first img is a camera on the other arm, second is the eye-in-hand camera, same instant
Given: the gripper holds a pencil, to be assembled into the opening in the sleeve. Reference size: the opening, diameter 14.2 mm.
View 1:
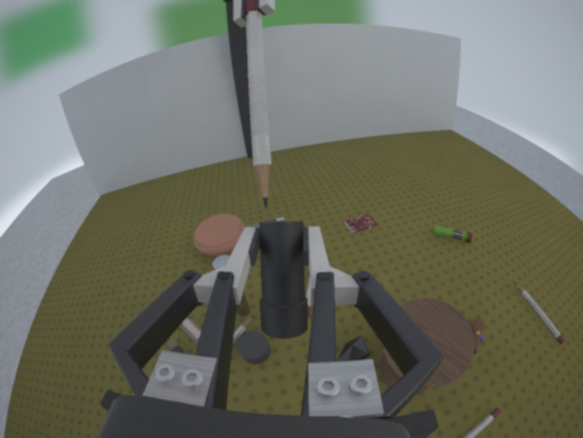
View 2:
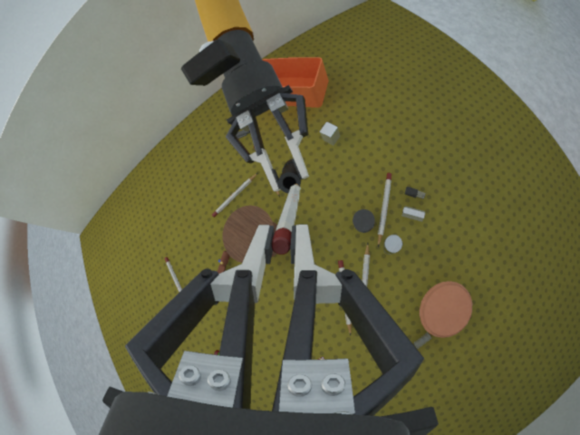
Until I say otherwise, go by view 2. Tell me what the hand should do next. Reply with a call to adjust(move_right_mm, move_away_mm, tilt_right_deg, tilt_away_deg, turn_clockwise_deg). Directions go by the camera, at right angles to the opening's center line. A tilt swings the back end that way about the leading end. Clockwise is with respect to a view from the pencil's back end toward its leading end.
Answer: adjust(-7.9, 3.7, 1, 6, 0)
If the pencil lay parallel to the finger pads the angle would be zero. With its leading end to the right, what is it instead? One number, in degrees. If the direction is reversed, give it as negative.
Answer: 2.3
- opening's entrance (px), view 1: (281, 221)
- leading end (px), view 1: (266, 208)
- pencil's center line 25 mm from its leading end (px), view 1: (262, 162)
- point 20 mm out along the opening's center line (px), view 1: (280, 184)
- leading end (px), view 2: (297, 184)
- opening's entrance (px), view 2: (289, 183)
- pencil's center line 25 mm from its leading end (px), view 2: (295, 190)
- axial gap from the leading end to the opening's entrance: 8 mm
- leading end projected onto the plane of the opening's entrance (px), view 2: (297, 181)
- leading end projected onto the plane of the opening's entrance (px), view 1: (266, 222)
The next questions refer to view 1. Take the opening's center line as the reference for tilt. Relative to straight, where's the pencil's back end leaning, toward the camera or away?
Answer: It's leaning toward the camera.
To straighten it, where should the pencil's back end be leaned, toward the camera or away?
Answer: It should be leaned away from the camera.
